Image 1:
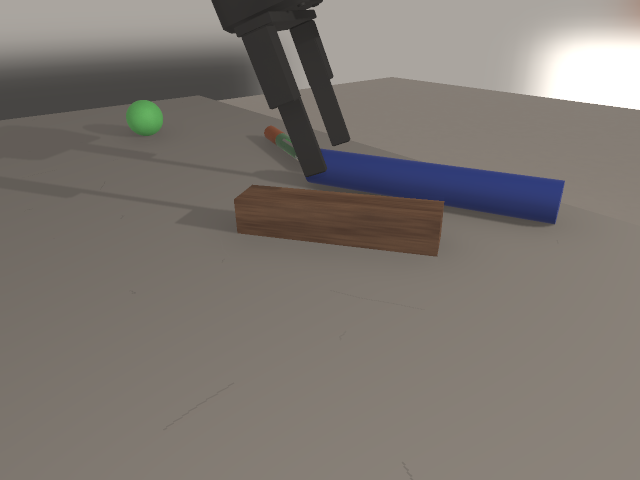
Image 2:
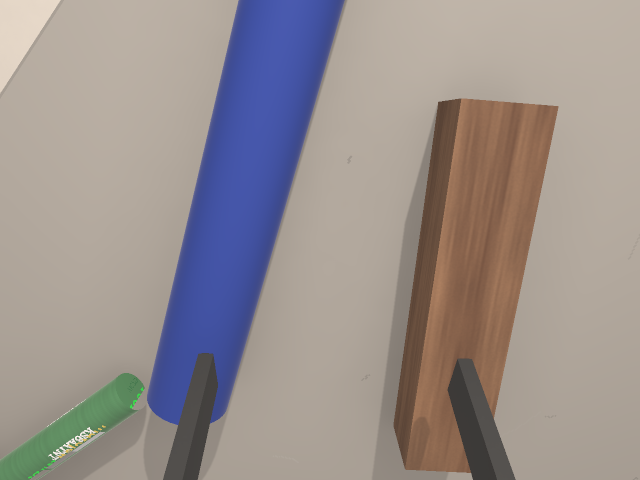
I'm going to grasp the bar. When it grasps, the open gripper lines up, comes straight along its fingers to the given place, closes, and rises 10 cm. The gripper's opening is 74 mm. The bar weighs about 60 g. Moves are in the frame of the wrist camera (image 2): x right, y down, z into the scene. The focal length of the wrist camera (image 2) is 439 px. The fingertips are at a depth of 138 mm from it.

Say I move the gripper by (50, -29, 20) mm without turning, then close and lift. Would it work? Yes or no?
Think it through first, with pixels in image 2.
Open fingertips: (370, 269) and (574, 274)
Their height above the table: 13 mm
Way in: clear.
The fingers overlap it by 15 mm from their tips.
Width at the pads: 30 mm
Once gripped, the pads press on it head-on.
Weight: about 60 g
Center of mass: (461, 294)
The pads can hold that.
Answer: Yes

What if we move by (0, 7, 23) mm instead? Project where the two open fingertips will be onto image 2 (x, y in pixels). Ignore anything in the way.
(231, 369) and (432, 373)

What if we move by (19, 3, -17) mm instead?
(271, 395) and (539, 400)

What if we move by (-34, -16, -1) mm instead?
(104, 317) and (343, 322)
